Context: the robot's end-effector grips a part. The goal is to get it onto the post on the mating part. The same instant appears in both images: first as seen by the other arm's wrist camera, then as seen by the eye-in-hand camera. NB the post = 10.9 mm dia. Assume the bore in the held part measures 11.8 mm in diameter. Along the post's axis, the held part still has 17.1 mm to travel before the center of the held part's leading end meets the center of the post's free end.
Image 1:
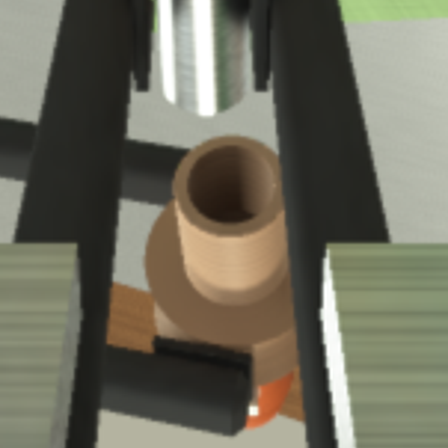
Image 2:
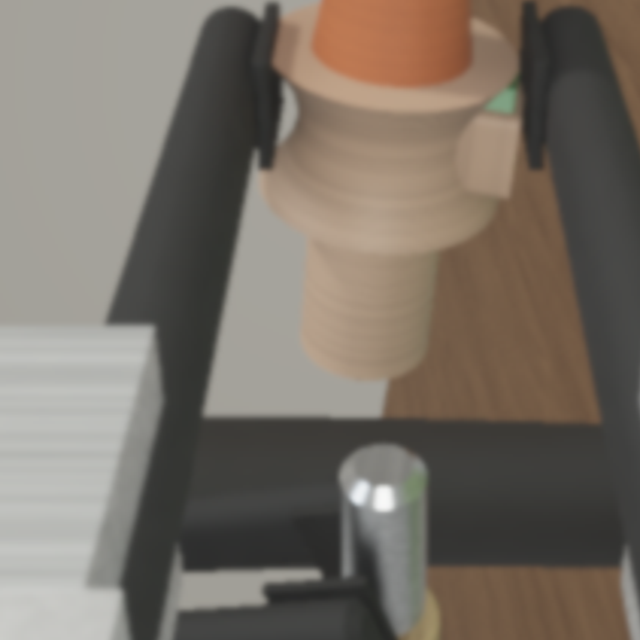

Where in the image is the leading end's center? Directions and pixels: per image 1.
[230, 184]
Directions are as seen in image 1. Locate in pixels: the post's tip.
[206, 87]
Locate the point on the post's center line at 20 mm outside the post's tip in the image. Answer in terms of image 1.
[210, 177]
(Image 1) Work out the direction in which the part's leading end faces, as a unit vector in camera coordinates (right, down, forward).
[-0.05, -0.60, -0.80]
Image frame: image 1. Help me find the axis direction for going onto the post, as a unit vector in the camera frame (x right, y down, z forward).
[-0.03, -0.67, -0.74]
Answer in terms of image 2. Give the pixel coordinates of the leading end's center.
[363, 339]
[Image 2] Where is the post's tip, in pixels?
[383, 465]
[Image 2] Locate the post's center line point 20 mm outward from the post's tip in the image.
[382, 338]
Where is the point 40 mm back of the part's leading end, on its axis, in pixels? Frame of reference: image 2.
[392, 43]
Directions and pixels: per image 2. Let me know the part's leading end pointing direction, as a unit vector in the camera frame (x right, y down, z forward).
[-0.08, 0.89, 0.45]
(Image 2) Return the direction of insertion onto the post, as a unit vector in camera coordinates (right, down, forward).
[0.01, 0.89, 0.46]
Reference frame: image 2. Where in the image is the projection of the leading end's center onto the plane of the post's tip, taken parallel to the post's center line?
[365, 446]
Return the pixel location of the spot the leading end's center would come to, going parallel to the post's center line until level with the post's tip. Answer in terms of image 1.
[228, 105]
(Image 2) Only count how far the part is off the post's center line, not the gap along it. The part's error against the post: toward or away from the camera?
Away
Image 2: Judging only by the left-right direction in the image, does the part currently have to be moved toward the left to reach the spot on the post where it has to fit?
No
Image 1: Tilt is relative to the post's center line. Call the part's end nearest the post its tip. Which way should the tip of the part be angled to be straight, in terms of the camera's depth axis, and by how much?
Away from the camera, 5°
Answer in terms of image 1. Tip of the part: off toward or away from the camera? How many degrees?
Toward, 5°
